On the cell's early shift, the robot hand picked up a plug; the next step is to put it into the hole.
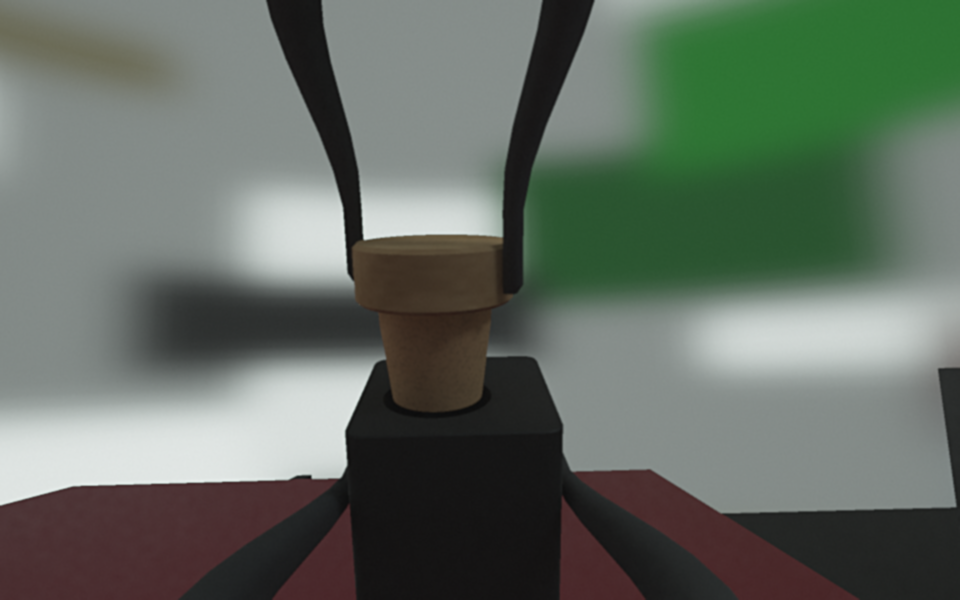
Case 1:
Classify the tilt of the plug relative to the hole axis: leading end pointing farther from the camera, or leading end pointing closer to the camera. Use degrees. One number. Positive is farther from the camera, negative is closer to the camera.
-1
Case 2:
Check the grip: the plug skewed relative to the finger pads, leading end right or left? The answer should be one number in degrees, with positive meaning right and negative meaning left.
0
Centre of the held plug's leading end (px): (437, 394)
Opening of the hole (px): (437, 395)
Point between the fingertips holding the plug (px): (430, 286)
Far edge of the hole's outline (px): (436, 376)
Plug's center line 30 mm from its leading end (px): (434, 274)
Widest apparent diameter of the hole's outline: 109 px
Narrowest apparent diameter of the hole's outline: 41 px
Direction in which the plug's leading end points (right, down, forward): [0.01, 0.98, 0.20]
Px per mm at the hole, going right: 4.0
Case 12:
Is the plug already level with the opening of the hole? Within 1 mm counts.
Yes
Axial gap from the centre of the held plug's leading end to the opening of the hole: 0 mm
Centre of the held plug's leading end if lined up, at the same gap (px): (437, 394)
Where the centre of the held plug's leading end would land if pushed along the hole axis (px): (437, 395)
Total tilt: 1 deg
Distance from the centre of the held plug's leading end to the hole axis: 0 mm
